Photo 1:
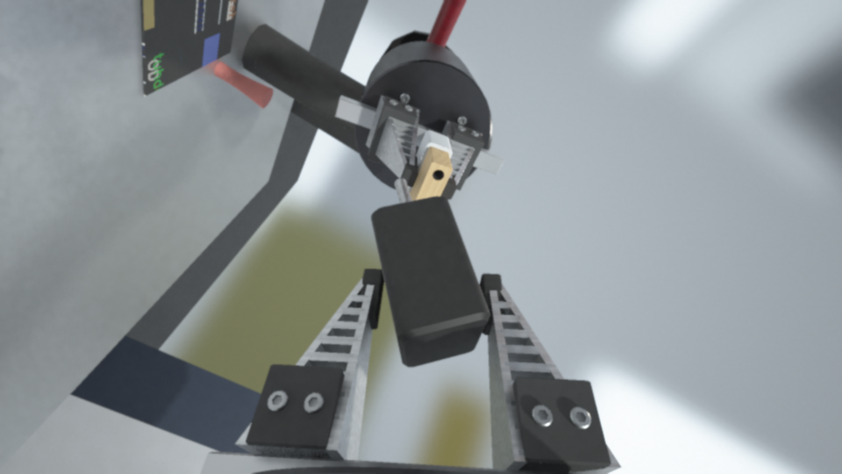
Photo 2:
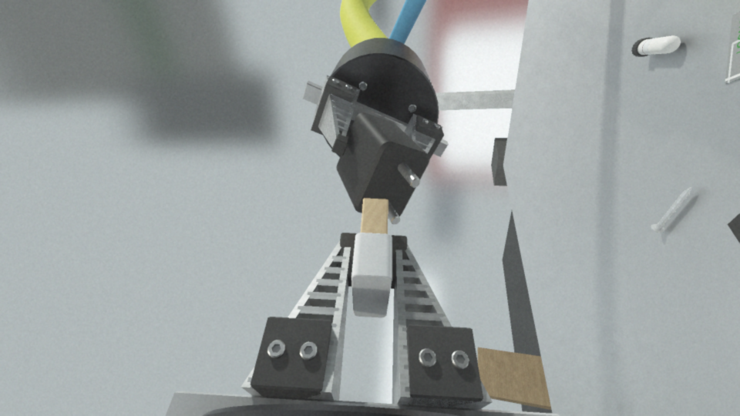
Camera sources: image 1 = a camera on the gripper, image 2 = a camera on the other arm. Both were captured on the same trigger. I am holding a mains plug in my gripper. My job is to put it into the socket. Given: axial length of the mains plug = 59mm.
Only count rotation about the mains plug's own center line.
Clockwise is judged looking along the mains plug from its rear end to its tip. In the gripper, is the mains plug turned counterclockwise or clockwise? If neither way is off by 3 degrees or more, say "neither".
neither
